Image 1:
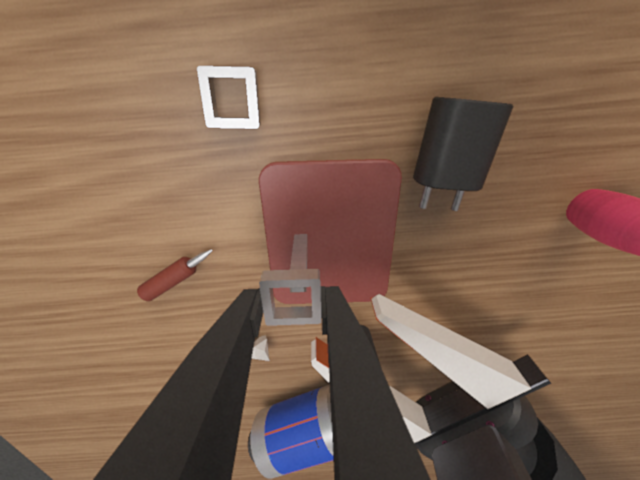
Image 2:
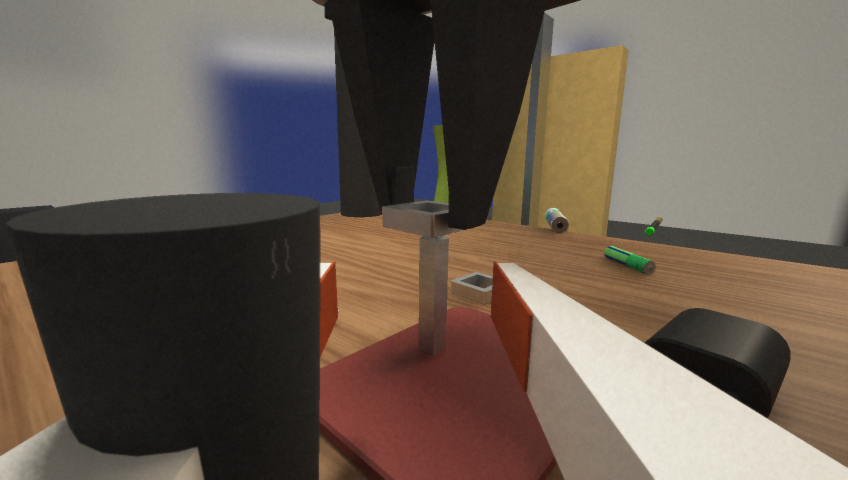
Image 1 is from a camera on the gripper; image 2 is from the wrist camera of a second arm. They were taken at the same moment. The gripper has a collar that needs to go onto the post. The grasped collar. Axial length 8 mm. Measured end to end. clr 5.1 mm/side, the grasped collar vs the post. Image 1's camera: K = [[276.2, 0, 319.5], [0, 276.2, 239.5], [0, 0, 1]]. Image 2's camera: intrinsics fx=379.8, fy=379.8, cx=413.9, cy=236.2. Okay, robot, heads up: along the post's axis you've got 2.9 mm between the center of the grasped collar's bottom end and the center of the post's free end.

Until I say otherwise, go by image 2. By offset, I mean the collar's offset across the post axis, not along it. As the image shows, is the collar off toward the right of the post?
No
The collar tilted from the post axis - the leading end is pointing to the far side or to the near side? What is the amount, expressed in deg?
0°
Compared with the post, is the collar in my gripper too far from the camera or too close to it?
It's too far from the camera.
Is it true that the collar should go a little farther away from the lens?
No
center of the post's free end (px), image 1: (297, 287)
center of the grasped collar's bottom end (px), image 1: (292, 292)
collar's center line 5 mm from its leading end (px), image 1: (292, 299)
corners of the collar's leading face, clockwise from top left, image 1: (261, 270), (319, 268), (320, 311), (268, 313)
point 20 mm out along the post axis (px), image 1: (295, 317)
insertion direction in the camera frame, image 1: [-0.02, -0.48, 0.88]
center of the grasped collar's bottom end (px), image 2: (429, 227)
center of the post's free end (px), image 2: (434, 235)
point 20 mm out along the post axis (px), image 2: (435, 183)
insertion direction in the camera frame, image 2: [-0.01, 0.97, 0.22]
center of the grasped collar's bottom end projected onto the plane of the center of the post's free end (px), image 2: (429, 234)
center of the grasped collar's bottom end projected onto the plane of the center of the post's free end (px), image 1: (293, 288)
